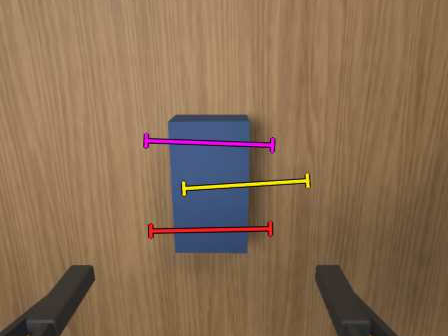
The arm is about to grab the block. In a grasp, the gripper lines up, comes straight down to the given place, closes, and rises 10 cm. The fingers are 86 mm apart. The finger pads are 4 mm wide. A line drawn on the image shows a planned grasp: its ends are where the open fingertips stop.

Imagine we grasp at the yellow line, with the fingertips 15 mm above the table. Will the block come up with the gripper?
No
